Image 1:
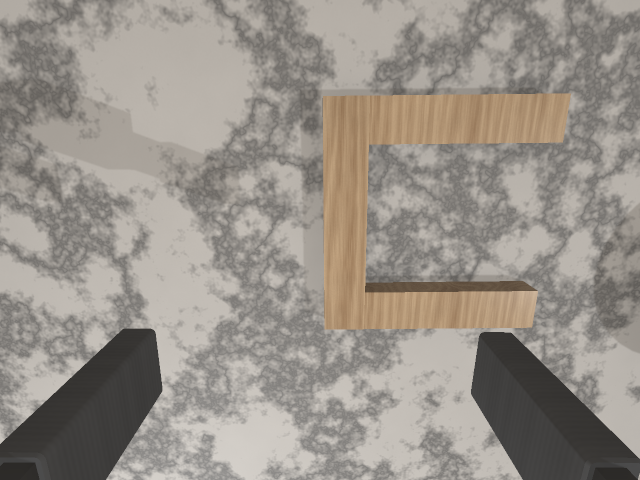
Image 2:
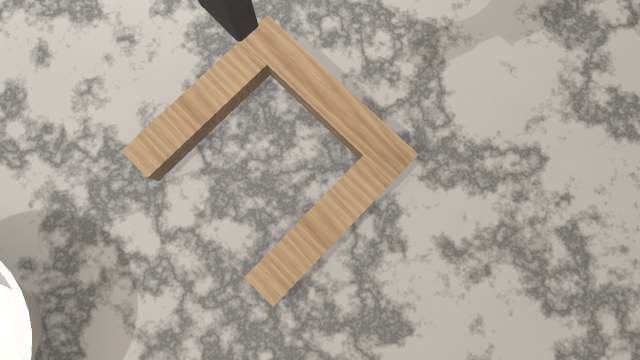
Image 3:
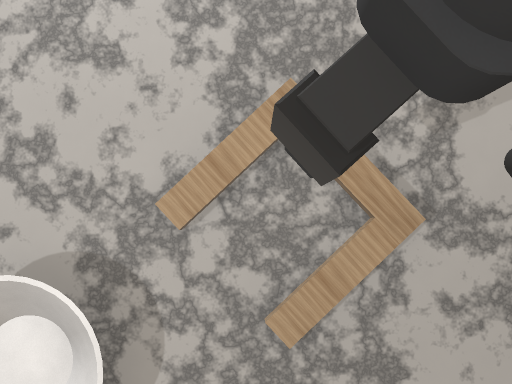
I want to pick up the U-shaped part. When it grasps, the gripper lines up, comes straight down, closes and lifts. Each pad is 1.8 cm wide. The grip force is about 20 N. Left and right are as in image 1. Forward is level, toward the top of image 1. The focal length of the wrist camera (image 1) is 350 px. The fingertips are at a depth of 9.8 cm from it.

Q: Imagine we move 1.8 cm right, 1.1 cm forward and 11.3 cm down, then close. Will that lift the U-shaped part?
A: Yes.
